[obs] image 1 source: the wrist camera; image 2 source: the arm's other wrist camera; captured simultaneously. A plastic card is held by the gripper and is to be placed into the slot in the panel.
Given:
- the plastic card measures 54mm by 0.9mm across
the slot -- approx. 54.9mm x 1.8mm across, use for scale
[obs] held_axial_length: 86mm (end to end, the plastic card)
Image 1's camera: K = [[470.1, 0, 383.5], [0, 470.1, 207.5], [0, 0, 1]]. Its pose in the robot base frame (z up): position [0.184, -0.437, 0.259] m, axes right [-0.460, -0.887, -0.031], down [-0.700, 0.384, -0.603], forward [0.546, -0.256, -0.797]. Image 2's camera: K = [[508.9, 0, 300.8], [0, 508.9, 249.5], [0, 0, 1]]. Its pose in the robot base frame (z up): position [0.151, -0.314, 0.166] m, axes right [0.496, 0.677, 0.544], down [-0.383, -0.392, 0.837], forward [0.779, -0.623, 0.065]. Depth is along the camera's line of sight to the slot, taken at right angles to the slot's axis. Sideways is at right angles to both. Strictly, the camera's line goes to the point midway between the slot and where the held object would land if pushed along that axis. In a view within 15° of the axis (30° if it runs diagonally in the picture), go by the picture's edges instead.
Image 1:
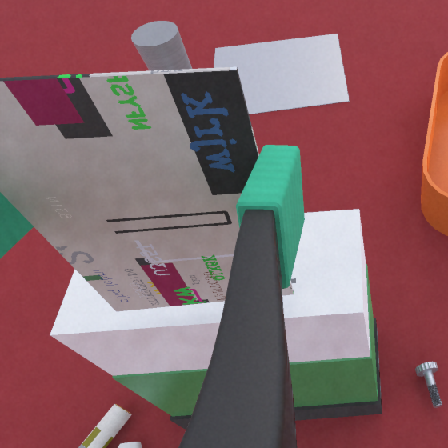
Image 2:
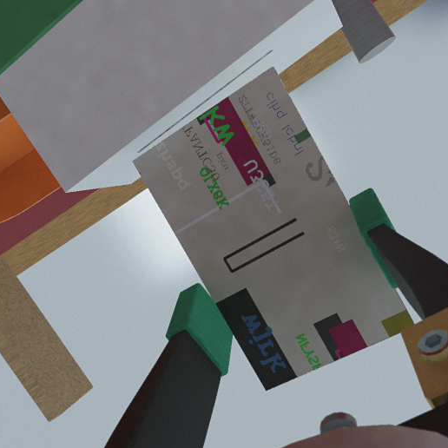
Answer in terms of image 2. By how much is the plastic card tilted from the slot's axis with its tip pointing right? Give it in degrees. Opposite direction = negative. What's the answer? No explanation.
4
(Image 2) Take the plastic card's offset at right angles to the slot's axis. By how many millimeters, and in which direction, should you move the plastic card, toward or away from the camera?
7 mm away from the camera
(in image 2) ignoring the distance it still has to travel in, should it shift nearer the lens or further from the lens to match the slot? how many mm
further from the lens, 7 mm
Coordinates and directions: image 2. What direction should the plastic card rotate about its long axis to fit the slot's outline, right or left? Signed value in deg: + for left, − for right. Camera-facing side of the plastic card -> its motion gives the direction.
-4
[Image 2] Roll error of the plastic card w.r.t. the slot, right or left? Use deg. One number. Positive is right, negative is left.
-4
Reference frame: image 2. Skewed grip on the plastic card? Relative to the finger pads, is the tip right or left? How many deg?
0 degrees
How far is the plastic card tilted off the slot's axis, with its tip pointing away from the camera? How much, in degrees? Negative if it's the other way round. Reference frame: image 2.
-1
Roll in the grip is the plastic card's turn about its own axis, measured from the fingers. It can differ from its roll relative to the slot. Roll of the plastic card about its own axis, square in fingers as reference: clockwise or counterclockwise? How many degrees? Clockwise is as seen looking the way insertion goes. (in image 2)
counterclockwise, 8 degrees
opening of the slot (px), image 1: (213, 286)
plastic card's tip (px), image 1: (207, 301)
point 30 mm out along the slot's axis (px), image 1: (179, 236)
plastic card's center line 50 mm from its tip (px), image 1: (149, 205)
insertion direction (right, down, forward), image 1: [0.03, 0.60, 0.80]
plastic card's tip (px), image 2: (199, 116)
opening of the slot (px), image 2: (201, 103)
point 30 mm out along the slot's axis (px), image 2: (254, 184)
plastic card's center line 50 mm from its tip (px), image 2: (280, 260)
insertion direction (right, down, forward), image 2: [-0.54, -0.84, -0.06]
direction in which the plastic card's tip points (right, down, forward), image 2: [-0.49, -0.87, -0.08]
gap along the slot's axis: 5 mm
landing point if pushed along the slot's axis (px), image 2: (190, 102)
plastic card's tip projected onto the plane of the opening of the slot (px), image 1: (211, 308)
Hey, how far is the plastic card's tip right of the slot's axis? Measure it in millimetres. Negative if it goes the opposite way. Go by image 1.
-4
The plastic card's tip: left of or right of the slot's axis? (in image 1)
left
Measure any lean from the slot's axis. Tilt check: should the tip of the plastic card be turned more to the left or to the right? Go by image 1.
right
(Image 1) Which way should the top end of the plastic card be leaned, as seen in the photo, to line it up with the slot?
Left
